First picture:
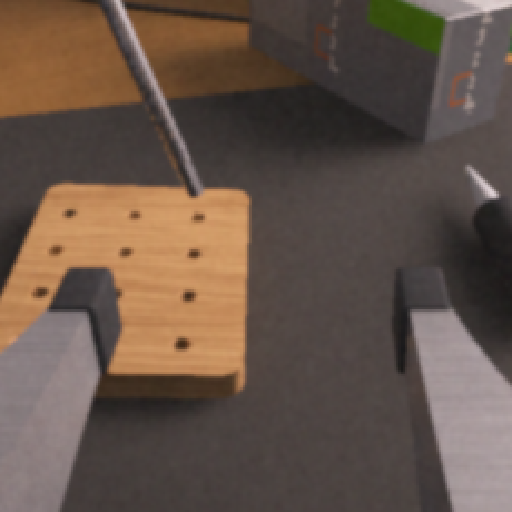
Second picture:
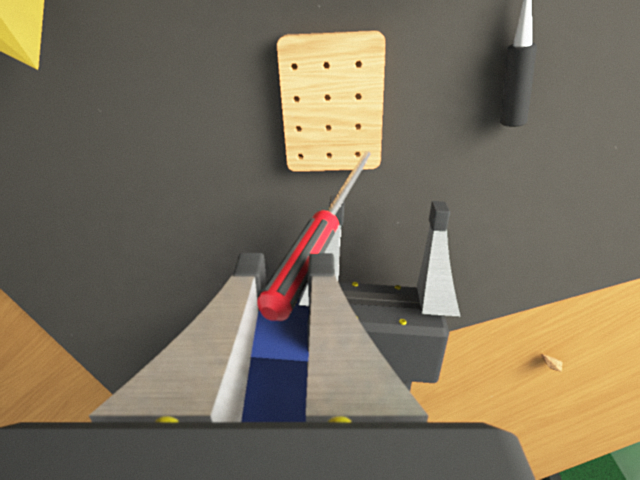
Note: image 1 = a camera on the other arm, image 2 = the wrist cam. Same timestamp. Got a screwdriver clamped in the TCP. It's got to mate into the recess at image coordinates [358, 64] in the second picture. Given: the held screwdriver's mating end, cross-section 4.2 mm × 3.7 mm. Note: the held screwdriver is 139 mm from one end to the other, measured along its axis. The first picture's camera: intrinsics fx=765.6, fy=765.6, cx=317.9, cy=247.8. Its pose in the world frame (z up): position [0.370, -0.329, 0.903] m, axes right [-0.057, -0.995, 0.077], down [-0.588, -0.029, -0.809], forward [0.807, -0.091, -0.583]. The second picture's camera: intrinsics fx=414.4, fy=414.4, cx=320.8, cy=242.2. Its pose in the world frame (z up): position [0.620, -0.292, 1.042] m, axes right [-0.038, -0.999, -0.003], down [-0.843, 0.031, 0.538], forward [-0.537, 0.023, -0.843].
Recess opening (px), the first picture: [197, 217]
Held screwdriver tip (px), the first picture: [195, 193]
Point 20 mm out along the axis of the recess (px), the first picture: [196, 162]
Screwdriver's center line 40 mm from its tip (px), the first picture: [128, 45]
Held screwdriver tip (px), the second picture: [367, 153]
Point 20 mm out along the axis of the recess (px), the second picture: [360, 70]
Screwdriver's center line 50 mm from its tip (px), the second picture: [343, 193]
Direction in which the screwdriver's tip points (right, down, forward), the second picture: [0.33, -0.56, 0.76]
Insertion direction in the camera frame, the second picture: [0.00, -0.54, 0.84]
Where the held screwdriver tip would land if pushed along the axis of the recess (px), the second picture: [362, 134]
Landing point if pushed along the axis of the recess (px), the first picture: [198, 308]

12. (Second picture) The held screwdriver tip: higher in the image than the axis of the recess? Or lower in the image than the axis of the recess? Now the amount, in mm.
Lower, 44.1 mm

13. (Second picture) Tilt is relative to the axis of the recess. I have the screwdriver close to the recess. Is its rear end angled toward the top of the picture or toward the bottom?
Bottom

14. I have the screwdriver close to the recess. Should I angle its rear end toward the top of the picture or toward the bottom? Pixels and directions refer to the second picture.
Top

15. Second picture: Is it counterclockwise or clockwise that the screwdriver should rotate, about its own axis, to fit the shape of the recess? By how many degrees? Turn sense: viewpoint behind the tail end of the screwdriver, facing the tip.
Can't tell exactly from this view: somewhere between 5 degrees clockwise and 29 degrees counterclockwise. A closer look or another angle would help.

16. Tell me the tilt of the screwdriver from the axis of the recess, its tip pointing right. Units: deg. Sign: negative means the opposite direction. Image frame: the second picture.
19

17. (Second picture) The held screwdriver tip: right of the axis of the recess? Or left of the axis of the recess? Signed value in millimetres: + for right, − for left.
5.0

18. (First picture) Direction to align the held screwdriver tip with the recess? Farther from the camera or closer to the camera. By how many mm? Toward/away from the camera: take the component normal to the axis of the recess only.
Farther, 44.4 mm

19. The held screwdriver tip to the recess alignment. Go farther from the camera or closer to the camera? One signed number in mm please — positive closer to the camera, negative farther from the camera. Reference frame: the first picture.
-44.4

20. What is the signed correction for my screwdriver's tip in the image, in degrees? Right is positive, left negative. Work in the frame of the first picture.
-20°

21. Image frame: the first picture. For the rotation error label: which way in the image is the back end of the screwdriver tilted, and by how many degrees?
Left, 20°

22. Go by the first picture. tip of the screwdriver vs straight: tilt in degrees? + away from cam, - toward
+2°

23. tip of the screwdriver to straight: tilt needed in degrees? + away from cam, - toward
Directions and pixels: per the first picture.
-2°
